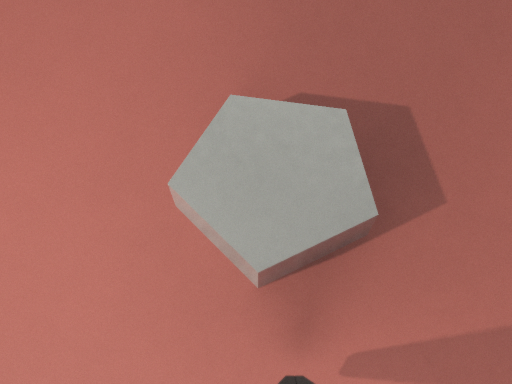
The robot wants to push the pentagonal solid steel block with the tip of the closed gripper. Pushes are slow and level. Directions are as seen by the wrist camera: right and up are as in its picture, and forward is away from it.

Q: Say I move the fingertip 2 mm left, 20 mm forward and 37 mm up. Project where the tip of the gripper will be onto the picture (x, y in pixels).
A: (282, 241)

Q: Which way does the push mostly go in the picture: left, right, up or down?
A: up

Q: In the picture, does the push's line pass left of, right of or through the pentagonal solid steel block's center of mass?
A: Through it

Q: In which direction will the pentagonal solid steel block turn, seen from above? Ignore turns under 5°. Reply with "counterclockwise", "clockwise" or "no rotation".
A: no rotation

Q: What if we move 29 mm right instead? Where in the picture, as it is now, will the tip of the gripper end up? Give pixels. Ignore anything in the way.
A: (399, 383)
